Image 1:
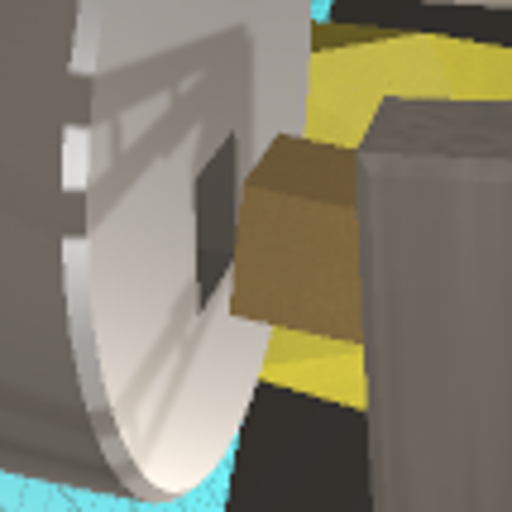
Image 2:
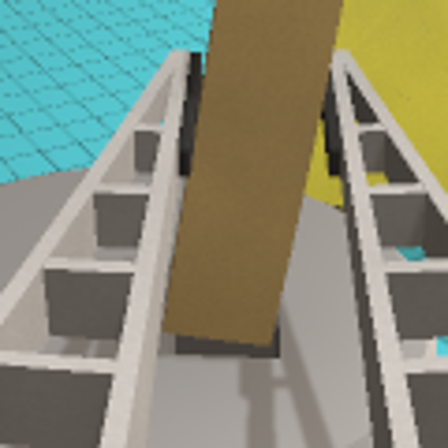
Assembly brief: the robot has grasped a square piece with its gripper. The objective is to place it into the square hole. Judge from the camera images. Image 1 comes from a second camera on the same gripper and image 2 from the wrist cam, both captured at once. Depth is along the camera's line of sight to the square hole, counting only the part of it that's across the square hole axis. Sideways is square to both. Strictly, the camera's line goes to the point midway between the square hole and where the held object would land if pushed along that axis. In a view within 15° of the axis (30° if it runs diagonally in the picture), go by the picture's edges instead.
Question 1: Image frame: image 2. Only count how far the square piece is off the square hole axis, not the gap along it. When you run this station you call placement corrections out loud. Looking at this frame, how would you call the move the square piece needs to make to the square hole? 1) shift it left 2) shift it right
2
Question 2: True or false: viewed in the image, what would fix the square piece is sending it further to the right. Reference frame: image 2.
True
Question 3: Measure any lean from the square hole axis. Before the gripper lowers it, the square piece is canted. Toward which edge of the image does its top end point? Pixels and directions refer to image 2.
Right
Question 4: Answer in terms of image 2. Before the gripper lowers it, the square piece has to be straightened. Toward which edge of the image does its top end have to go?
Left
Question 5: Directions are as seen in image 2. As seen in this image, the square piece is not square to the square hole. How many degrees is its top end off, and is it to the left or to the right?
7 degrees, to the right
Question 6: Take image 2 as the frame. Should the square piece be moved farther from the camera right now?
Yes
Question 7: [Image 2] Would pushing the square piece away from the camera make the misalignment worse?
No
